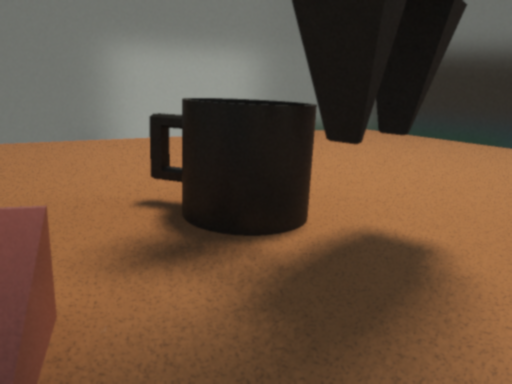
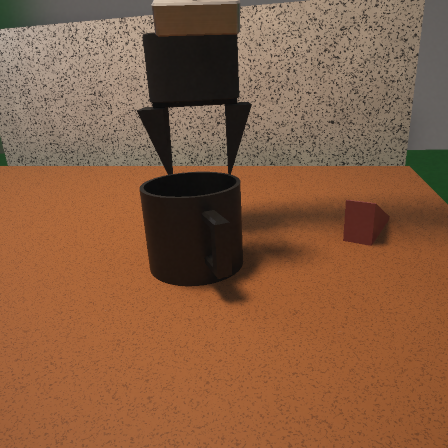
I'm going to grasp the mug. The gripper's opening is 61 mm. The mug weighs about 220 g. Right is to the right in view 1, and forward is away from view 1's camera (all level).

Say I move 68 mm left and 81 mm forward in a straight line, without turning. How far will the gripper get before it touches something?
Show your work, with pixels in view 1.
Path of the gripper's tip: (371, 137) to (246, 119)
Height above the table: 63 mm to 63 mm
After 43 mm, a finger hits the mug at (266, 105).
Answer: About 43 mm
